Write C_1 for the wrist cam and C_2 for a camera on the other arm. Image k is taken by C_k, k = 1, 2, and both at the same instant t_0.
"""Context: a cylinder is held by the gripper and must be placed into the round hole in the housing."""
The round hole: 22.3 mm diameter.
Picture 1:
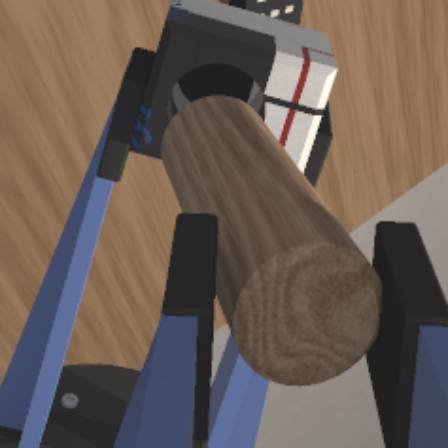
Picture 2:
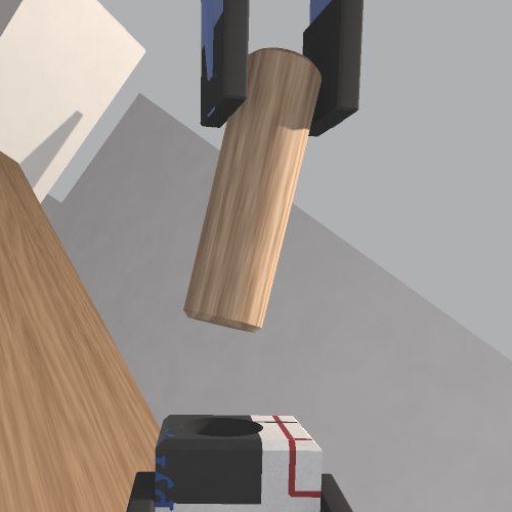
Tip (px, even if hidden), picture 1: [213, 144]
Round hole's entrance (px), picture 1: [216, 110]
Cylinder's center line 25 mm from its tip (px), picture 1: [241, 194]
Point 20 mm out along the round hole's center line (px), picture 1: [214, 141]
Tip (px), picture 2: [221, 324]
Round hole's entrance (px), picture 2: [221, 426]
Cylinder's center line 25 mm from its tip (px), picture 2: [242, 232]
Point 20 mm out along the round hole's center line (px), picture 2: [222, 352]
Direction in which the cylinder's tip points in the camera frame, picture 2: [-0.23, 0.97, 0.06]
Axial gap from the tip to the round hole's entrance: 27.2 mm
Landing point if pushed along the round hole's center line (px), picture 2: [219, 424]
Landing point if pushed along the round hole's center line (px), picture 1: [217, 101]

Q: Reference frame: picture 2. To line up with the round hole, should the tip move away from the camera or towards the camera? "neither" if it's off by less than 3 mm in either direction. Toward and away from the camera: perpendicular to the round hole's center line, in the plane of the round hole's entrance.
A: neither

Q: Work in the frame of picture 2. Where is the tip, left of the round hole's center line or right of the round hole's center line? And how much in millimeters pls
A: 0.6 mm left

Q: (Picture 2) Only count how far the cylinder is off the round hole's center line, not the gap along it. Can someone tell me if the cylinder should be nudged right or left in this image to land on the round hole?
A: It should be nudged right.

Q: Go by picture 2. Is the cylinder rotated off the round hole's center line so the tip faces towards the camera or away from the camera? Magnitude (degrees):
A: 4° towards
